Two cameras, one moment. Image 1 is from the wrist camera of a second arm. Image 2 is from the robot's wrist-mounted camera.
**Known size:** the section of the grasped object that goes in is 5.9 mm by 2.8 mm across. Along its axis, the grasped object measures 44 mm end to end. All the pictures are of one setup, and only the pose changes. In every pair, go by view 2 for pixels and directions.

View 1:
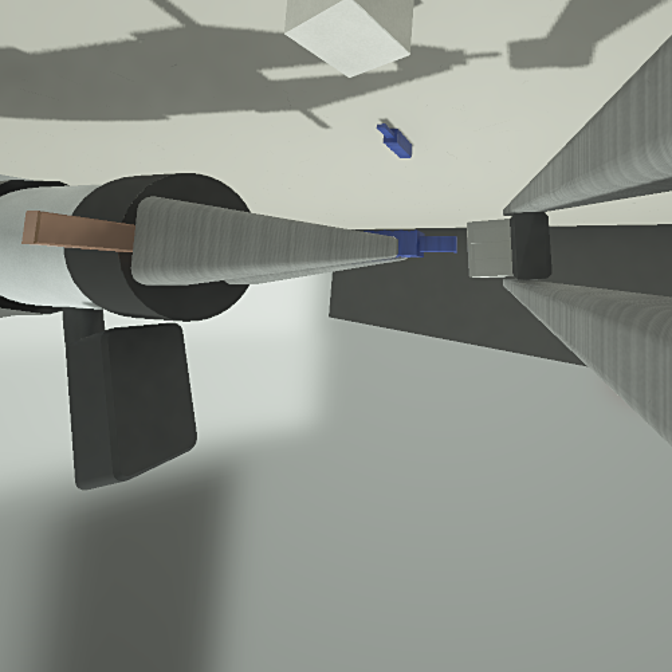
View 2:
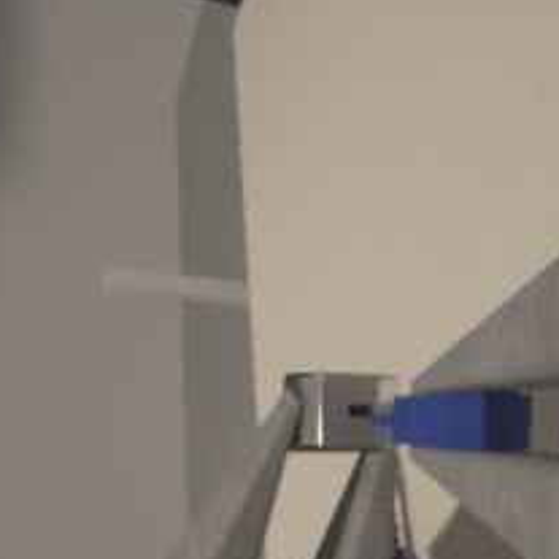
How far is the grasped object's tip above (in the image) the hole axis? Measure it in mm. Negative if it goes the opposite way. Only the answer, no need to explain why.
-2.7
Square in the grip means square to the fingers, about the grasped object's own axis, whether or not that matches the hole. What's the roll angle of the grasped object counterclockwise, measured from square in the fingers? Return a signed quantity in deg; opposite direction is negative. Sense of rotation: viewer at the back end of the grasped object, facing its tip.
0
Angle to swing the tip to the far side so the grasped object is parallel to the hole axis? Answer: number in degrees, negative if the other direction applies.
+4
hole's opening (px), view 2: (361, 410)

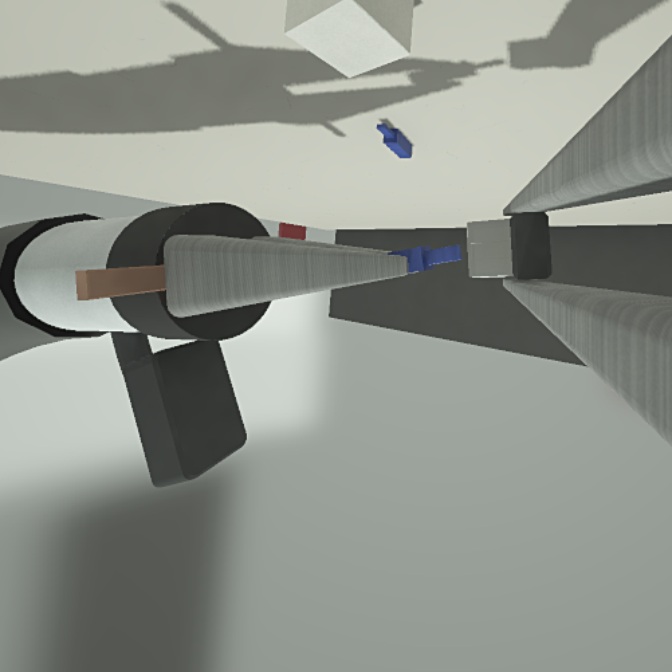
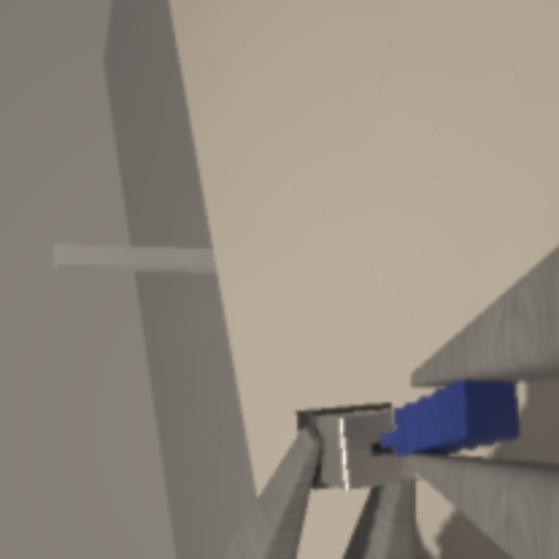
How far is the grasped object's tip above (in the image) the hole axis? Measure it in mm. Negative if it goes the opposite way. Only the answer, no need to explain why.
+1.8
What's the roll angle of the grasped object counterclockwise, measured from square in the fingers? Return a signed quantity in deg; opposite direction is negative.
0
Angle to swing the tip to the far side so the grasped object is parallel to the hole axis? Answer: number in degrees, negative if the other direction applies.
-7
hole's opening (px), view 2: (383, 448)

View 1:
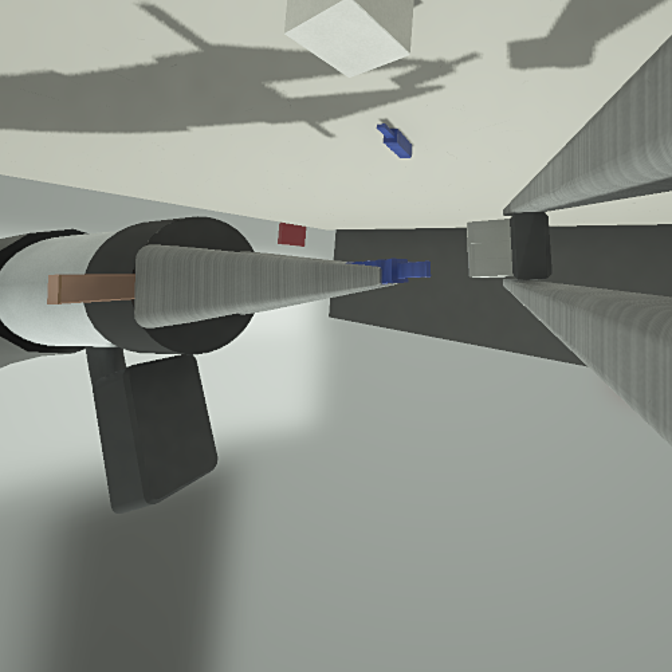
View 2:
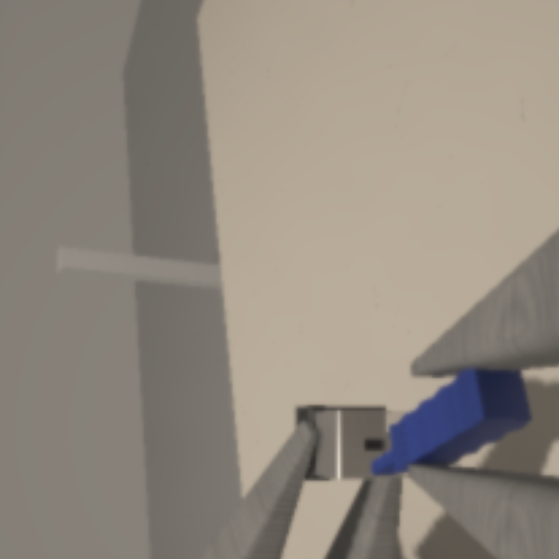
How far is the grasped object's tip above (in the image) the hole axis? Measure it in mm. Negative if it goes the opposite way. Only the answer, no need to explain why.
-5.3
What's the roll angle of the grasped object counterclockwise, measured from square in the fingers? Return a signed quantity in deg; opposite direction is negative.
0
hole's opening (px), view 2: (376, 444)

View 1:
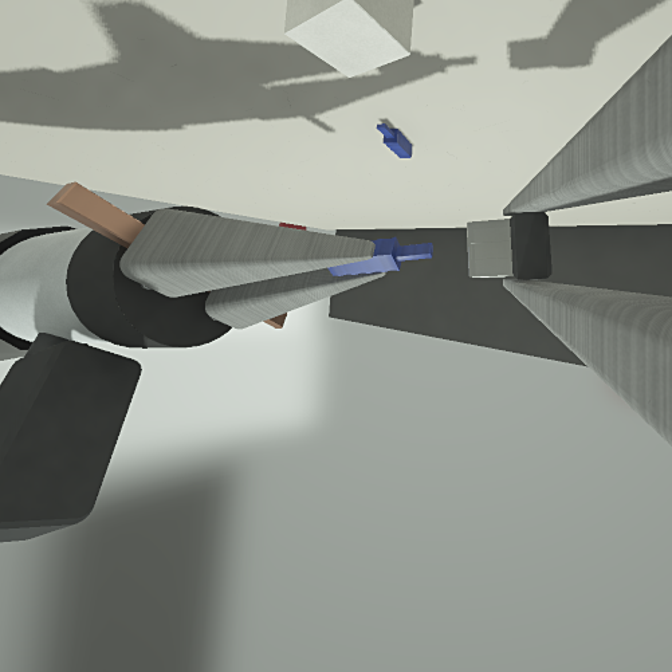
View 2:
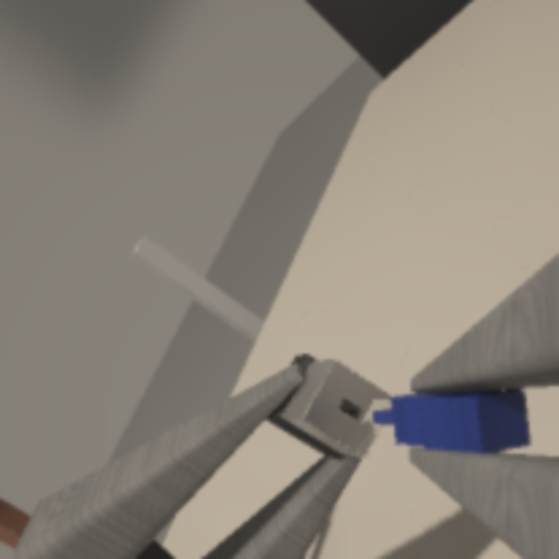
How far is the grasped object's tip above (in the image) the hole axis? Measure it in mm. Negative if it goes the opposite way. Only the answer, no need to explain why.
-1.0
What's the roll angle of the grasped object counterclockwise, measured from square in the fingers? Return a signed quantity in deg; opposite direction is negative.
+10
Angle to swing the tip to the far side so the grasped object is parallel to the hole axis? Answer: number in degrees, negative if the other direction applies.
-2
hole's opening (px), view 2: (351, 409)

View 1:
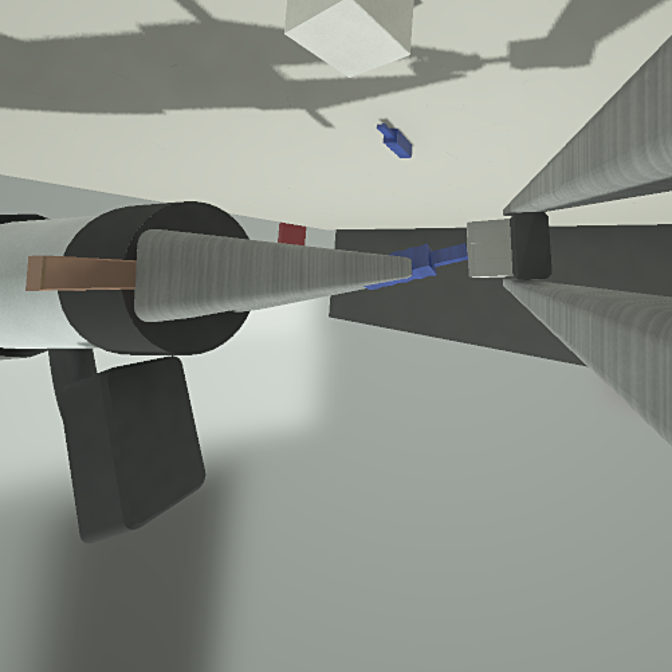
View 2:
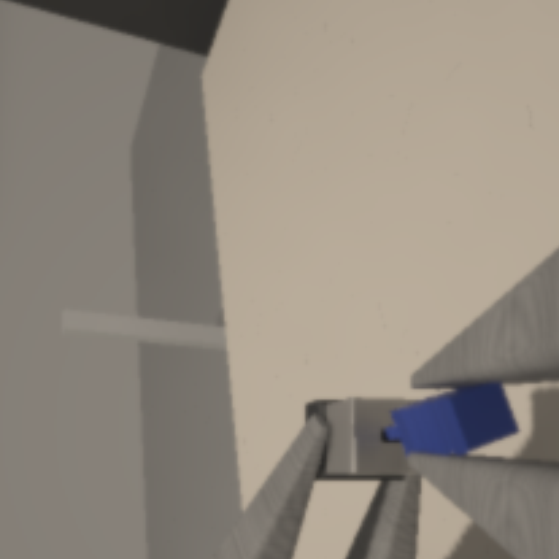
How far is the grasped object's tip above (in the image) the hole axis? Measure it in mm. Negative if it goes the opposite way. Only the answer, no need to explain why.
+1.1
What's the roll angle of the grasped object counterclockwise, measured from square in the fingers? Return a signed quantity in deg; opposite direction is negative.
+22
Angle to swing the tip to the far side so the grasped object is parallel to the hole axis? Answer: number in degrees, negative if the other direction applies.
-10
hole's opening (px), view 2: (393, 435)
